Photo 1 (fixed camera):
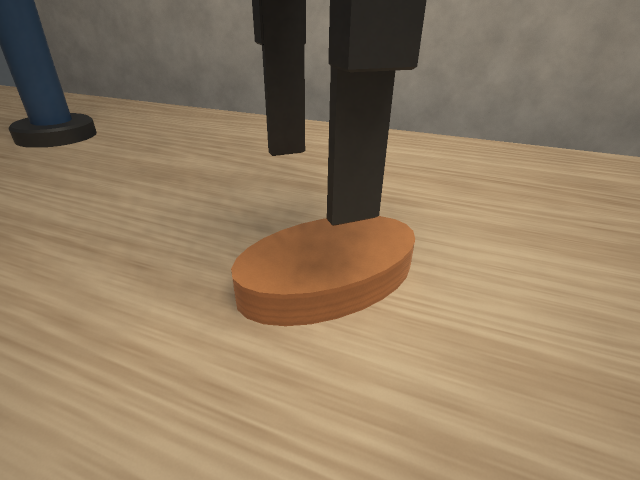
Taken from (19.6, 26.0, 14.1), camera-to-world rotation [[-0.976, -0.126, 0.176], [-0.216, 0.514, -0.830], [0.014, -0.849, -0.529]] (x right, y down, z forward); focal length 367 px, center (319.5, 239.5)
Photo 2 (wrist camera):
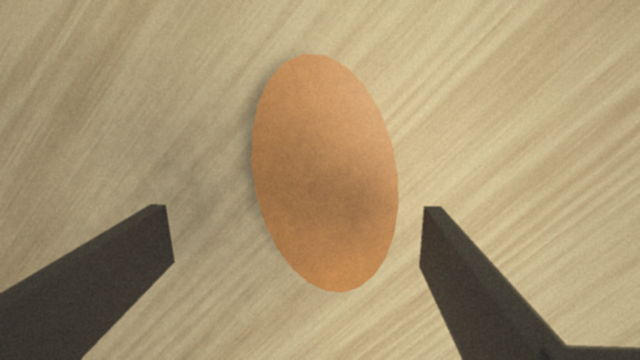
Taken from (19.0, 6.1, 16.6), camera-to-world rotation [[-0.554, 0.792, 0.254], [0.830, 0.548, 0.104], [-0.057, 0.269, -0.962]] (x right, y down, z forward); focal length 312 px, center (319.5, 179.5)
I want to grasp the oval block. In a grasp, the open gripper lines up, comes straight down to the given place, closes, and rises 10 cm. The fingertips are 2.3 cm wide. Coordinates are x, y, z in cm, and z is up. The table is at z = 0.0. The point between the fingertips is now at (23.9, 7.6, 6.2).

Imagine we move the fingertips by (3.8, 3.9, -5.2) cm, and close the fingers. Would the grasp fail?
Yes.

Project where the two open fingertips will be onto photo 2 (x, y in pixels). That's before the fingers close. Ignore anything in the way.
(248, 278) and (408, 282)
